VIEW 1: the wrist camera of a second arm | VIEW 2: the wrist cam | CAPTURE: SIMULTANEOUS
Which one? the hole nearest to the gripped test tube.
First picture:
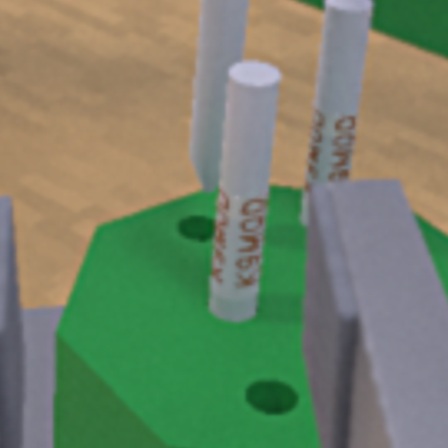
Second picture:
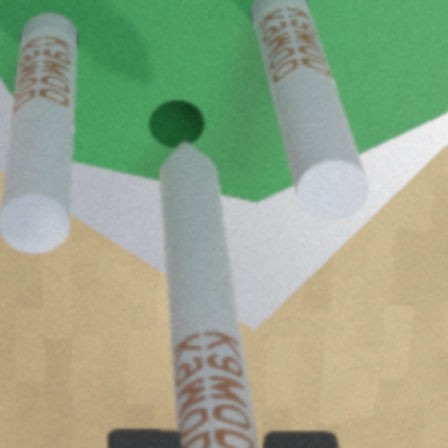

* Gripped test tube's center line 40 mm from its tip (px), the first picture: [222, 27]
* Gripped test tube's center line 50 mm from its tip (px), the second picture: [206, 344]
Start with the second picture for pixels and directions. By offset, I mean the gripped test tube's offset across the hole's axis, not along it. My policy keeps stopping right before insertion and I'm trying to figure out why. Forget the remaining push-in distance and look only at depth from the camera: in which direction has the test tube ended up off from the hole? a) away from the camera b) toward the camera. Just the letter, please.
b
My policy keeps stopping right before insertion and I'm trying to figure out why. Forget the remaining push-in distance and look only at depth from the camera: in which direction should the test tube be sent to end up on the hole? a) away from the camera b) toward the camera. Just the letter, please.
a
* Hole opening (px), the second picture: [176, 124]
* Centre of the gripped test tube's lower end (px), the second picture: [185, 148]
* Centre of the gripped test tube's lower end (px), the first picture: [208, 190]
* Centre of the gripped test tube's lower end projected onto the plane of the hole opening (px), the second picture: [181, 114]
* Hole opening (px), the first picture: [199, 228]
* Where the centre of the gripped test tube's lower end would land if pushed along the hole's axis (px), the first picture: [204, 233]
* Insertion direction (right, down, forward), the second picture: [0.00, -0.41, 0.91]
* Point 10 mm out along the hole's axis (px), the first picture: [202, 190]
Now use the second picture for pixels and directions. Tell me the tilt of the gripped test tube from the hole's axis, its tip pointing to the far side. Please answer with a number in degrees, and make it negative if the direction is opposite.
0
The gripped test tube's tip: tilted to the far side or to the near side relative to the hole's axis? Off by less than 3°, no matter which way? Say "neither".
neither
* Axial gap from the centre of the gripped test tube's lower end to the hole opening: 11.5 mm
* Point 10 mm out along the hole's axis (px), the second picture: [179, 154]
